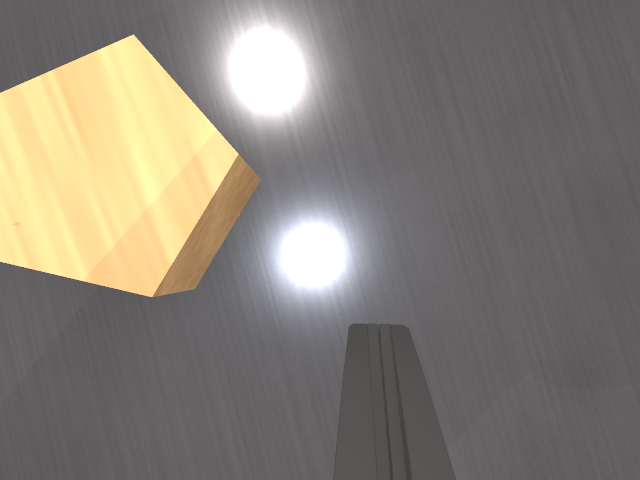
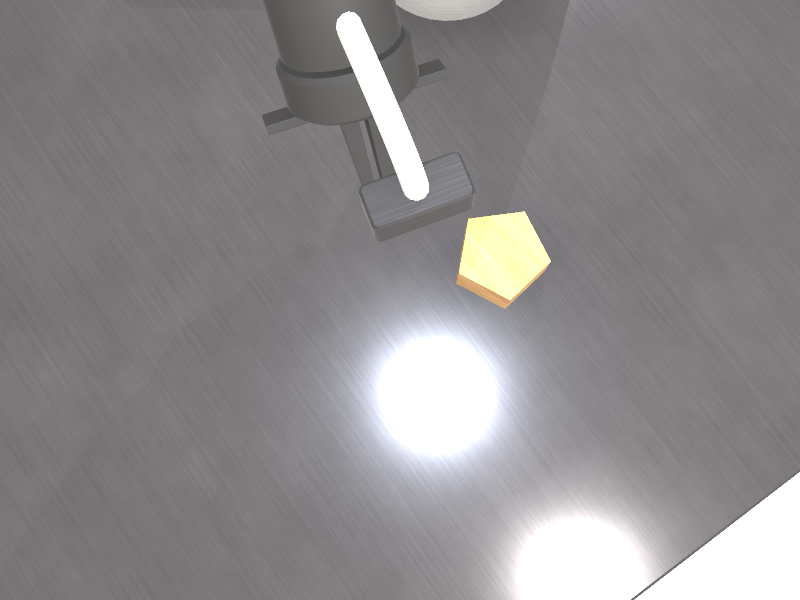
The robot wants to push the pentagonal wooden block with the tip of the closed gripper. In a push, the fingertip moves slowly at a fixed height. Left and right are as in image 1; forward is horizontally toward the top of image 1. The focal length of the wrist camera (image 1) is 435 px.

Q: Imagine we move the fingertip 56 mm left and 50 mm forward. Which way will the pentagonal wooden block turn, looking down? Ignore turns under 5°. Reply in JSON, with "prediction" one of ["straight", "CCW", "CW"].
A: {"prediction": "CCW"}
